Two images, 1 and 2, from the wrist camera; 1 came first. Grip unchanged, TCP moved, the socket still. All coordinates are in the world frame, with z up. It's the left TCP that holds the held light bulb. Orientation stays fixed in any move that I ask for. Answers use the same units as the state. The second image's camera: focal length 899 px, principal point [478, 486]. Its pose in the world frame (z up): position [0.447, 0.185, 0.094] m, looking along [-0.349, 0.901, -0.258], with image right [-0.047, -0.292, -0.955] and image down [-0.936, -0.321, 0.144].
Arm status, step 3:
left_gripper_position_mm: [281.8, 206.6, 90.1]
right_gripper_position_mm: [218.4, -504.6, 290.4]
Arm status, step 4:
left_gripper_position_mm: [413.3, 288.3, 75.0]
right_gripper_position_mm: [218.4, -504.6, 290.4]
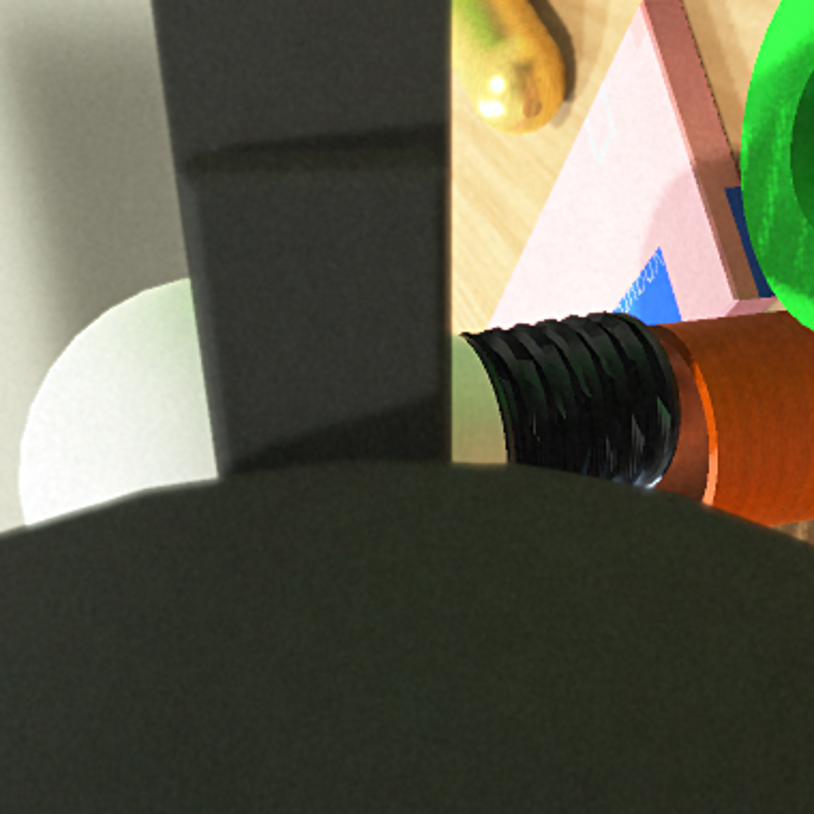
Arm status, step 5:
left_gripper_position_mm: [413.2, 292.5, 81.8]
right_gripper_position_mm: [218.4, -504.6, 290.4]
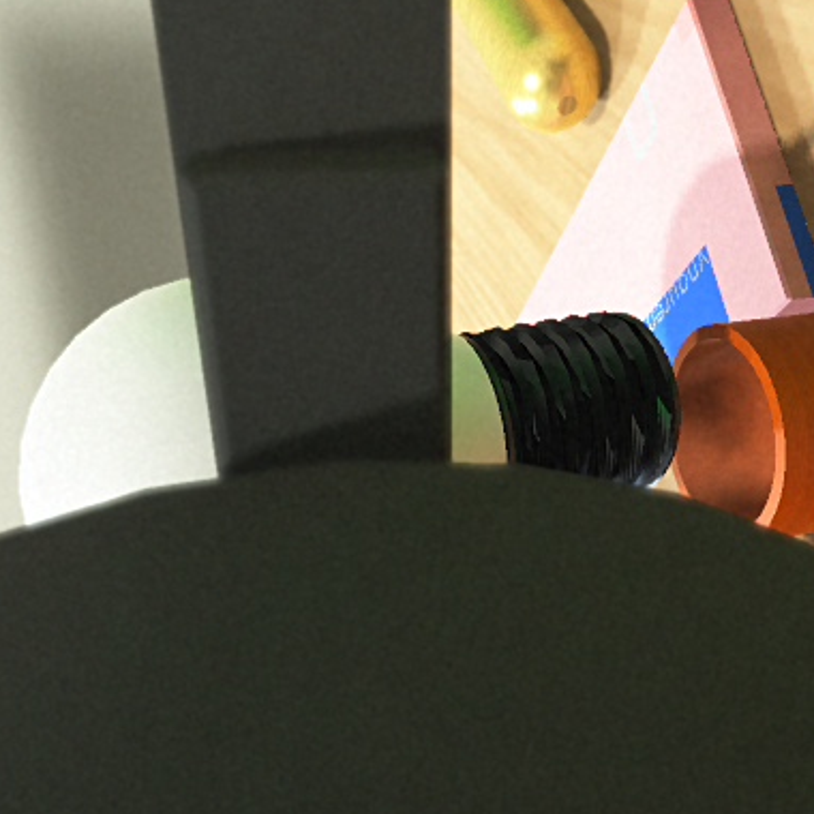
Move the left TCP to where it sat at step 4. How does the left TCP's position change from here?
[0.1, -4.2, -6.8]
